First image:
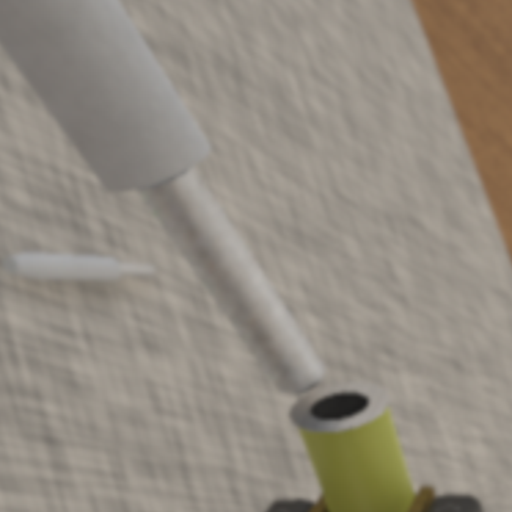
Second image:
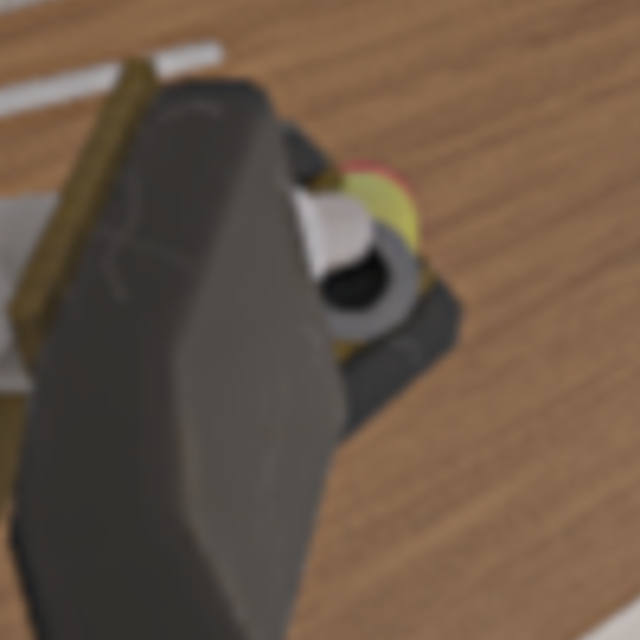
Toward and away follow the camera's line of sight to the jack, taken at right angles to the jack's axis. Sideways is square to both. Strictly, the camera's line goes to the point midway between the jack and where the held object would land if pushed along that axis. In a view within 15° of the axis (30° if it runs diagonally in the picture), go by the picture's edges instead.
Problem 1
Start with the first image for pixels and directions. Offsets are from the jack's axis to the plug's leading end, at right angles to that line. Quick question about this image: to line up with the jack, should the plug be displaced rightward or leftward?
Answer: It should be displaced rightward.
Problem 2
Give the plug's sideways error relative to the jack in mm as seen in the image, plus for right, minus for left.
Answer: -1.9 mm
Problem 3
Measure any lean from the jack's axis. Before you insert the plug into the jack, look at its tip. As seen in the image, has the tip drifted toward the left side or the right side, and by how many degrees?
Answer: The right side, 13.0 degrees
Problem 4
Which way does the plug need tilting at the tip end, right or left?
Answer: Left
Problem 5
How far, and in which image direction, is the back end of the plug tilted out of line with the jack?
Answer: 13.0° to the left
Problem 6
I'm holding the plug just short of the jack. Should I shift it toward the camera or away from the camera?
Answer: I should shift it toward the camera.
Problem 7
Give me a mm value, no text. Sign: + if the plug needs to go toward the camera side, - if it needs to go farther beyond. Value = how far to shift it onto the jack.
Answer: 2.6
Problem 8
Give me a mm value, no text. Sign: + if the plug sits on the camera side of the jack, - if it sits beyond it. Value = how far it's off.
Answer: -2.6
